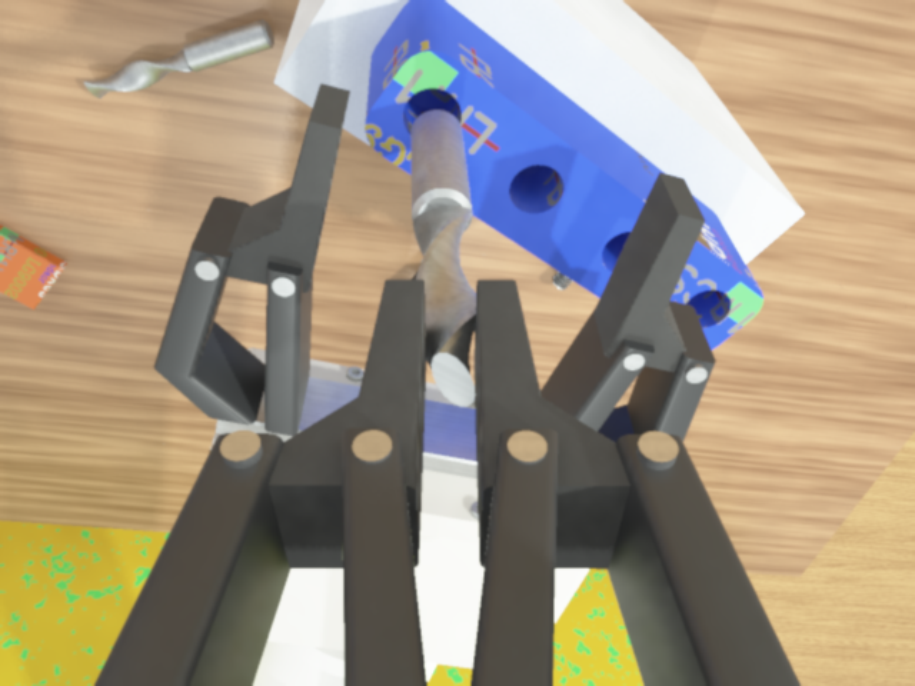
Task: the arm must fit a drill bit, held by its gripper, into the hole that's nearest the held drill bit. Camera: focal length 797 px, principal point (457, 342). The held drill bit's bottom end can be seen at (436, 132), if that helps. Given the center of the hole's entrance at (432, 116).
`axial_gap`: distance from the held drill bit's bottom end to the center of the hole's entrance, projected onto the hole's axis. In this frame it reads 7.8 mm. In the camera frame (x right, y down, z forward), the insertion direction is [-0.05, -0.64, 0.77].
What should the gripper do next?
It's lined up and straight, so slide it straight in.
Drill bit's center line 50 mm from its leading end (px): (445, 258)
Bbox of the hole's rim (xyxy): [402, 87, 461, 144]
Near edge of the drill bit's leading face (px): (435, 112)
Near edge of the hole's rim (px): (430, 88)
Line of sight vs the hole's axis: 24°
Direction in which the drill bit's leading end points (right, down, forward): [-0.05, -0.64, 0.76]
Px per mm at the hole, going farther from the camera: 4.1
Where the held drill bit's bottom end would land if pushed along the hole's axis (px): (435, 117)
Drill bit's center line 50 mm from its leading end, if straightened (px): (445, 257)
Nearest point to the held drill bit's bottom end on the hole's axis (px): (433, 131)
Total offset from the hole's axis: 0.7 mm
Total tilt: 0°
